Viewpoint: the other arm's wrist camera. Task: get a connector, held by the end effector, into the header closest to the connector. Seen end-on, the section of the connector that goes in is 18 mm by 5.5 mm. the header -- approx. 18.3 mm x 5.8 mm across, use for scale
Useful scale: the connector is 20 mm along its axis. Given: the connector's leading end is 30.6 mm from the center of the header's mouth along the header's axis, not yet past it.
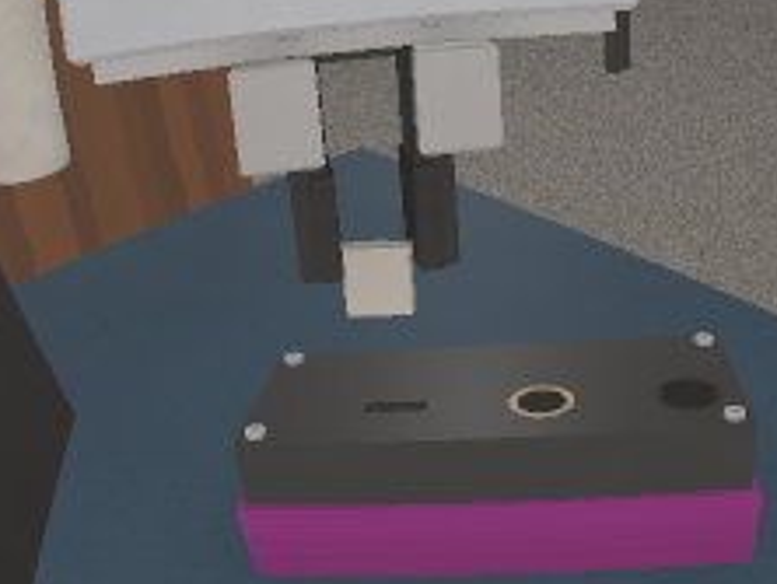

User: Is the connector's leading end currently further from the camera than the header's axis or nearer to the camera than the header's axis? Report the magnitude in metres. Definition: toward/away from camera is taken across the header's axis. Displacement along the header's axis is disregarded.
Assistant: nearer, 0.0017 m
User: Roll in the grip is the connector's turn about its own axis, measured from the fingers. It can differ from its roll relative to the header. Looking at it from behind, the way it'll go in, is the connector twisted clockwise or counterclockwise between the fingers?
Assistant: clockwise
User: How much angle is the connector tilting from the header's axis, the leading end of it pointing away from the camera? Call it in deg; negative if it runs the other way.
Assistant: 1
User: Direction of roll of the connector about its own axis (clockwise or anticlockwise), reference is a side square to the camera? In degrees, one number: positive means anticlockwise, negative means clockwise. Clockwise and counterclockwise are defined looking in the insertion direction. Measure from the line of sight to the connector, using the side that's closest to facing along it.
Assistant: -11
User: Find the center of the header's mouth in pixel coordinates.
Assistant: (395,406)
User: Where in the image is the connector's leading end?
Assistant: (381,312)
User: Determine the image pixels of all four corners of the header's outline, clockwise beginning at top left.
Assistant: (365,403), (427,401), (425,410), (362,412)
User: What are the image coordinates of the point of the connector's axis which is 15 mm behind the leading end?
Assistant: (376,261)
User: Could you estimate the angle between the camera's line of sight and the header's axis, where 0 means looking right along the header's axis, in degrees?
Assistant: 62 deg
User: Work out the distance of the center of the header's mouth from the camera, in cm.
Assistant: 26.2 cm
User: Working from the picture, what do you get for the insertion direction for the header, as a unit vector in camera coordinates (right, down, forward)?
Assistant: [0.09, 0.92, 0.39]
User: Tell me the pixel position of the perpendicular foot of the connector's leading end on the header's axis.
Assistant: (382,309)
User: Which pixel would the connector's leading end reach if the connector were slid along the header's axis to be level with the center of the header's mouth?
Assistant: (394,409)
